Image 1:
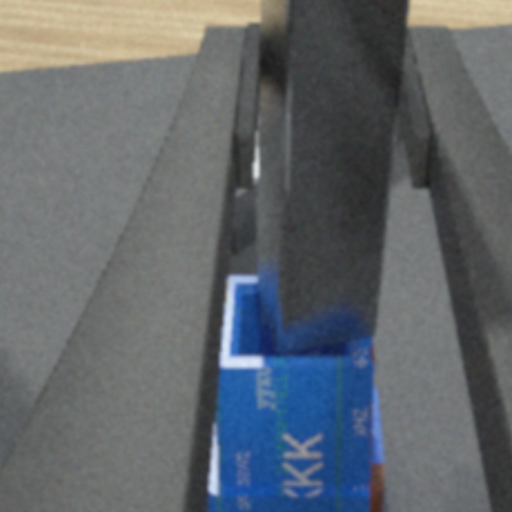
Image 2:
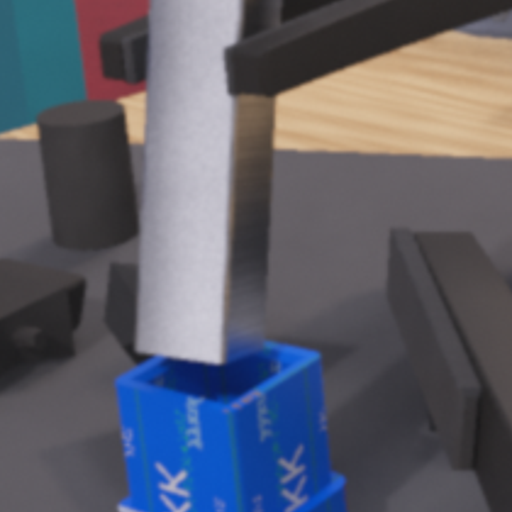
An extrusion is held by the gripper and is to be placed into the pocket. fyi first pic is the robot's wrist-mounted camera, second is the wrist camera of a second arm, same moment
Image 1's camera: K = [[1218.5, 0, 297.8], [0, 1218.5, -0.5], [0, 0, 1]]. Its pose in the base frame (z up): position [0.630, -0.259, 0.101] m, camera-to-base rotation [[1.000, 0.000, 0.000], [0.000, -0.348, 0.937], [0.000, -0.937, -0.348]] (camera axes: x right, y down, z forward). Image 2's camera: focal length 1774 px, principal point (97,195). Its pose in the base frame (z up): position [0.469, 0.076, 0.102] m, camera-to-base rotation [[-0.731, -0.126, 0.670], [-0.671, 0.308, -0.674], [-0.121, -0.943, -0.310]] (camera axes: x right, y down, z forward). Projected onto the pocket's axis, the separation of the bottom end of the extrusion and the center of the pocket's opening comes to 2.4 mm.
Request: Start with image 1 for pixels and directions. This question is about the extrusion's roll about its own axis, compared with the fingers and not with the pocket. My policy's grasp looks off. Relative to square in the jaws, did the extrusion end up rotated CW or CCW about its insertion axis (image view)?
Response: CCW
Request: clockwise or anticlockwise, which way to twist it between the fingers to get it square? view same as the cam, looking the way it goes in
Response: clockwise
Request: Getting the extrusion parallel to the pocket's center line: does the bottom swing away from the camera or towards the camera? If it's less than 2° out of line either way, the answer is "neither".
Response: towards
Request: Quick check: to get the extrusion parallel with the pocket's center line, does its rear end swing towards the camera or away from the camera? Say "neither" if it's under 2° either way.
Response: away
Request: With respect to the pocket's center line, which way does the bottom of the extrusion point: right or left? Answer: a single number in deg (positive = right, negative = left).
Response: -2
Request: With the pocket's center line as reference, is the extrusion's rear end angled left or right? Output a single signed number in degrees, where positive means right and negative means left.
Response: 2
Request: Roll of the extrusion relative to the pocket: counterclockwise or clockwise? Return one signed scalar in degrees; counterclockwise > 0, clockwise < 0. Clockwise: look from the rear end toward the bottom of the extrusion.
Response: 14
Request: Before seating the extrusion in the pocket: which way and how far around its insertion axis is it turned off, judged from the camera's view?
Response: counterclockwise 14°
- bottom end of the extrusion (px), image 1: (315,304)
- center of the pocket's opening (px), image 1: (294,318)
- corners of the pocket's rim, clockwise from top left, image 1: (242,287), (347,287), (351,352), (237,352)
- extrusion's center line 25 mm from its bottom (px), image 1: (322,182)
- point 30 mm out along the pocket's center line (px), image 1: (294,137)
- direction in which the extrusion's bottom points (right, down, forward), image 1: [-0.03, 0.81, 0.58]
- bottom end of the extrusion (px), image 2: (199,350)
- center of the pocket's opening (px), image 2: (217,368)
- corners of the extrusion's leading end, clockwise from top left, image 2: (132,350), (177,337), (266,349), (223,364)
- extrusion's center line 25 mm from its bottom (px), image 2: (207,183)
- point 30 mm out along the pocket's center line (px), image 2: (196,177)
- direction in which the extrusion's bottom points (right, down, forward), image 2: [-0.04, 0.99, 0.10]
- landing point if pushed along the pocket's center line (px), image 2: (201,364)
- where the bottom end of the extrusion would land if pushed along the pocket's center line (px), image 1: (315,318)
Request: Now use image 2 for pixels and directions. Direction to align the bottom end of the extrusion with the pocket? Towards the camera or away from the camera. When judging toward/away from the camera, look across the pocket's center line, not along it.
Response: towards
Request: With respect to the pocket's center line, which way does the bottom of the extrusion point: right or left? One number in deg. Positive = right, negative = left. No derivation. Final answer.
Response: -9
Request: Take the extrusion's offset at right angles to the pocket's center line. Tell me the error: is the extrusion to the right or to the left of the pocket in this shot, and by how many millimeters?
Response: To the left, 2.4 millimeters
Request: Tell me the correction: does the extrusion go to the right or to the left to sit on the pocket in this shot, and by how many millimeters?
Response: To the right, 2.4 millimeters
